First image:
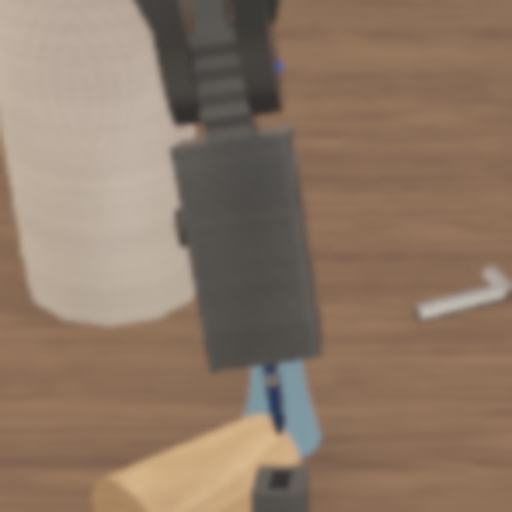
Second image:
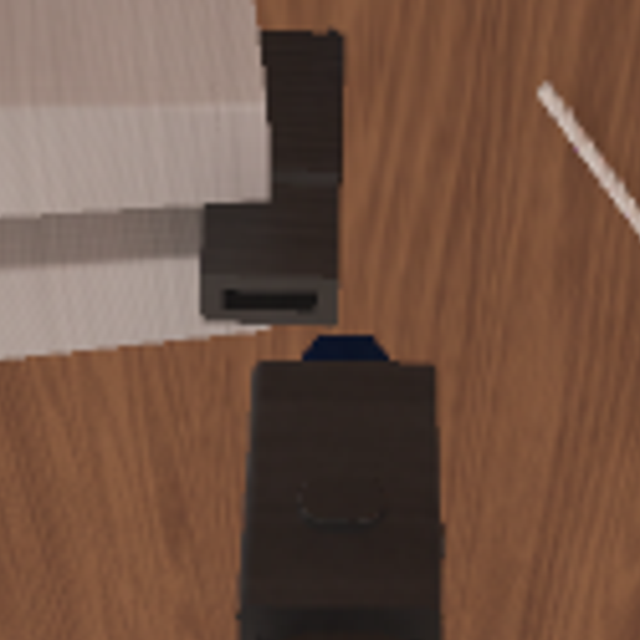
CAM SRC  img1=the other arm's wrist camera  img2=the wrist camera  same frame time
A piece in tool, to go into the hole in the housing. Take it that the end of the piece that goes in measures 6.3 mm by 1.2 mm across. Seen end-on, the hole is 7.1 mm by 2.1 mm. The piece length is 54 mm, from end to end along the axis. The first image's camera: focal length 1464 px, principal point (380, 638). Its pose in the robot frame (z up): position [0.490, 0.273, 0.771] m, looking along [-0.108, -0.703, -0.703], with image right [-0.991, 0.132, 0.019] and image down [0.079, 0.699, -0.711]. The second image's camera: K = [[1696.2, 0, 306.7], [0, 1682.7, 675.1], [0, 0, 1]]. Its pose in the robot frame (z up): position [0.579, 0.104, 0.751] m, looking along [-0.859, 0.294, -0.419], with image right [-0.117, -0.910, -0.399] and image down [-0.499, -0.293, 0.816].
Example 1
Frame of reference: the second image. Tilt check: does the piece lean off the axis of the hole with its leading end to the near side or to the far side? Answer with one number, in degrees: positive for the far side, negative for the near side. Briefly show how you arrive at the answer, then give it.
If it were straight, the piece would be seen about 51° from end-on
It's seen about 43° from end-on
Its back end leans 51 - 43 = 8° to the near side, so its leading end points to the far side
So: 8
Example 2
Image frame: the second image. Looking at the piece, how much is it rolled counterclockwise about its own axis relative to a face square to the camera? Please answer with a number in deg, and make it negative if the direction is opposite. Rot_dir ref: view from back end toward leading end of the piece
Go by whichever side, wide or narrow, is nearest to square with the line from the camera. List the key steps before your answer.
Across its leading end, its midline runs from (318, 339) to (372, 340)
Square to the camera, that would run from (318, 339) to (372, 340)
So it's rolled about 0°
So: 0
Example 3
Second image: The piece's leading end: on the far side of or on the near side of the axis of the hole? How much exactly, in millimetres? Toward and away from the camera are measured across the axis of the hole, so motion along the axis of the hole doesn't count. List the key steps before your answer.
The second image: leading end at (345, 339), hole at (269, 301)
The first image: leading end at (280, 429), hole at (280, 479)
Let g be the gap along the axis, d the offset away from the second image's camera, and s the offset to the right in the second image
s ≈ 5.9 mm
In the second image it looks 2.5 mm out along the axis: 0.76 g + 0.65 d - 0.02 s = 2.5
In the first image it looks 0.2 mm across the axis (right is positive): 1.0 d + 0.08 s = 0.2
Solving: g = 3.7 mm, d = -0.3 mm
So: near side, 0.3 mm
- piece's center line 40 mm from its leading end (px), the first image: (215, 28)
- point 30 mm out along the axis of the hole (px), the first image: (272, 178)
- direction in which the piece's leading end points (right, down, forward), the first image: [0.13, 0.91, 0.38]
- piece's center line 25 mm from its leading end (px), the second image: (340, 600)
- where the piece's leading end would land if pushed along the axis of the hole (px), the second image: (346, 301)
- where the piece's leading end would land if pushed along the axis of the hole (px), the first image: (281, 463)
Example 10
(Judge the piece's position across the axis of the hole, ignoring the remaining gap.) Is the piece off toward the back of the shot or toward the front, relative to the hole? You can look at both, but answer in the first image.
Toward the back
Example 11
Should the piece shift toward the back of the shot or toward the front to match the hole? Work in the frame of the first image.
Toward the front
